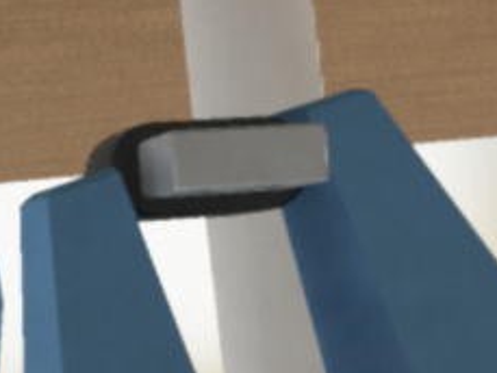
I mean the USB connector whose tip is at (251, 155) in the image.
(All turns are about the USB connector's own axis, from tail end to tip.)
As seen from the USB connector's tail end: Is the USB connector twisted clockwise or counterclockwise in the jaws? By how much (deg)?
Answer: counterclockwise, 15°
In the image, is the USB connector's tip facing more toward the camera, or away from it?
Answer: toward
